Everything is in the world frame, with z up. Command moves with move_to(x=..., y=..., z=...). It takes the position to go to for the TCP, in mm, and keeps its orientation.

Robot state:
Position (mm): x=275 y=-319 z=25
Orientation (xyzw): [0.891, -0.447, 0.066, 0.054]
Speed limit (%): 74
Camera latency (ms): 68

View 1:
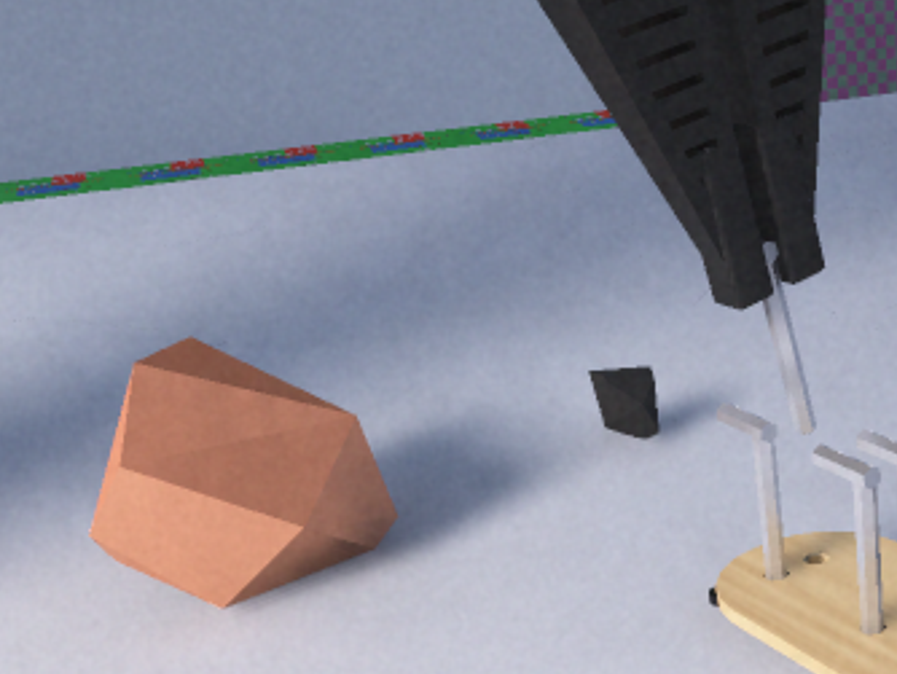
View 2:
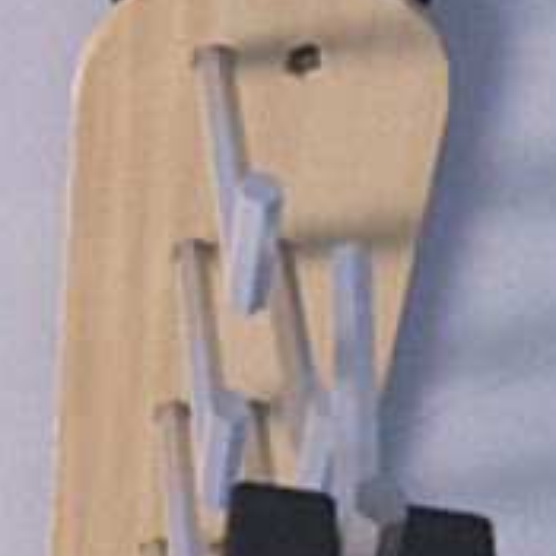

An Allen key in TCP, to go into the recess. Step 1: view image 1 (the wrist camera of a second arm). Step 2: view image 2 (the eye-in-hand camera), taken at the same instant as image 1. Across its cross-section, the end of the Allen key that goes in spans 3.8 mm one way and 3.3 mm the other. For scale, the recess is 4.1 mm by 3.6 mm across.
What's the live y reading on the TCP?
-319 mm
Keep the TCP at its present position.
move_to(x=275, y=-319, z=25)
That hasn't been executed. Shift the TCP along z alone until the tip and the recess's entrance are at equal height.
move_to(x=275, y=-319, z=0)
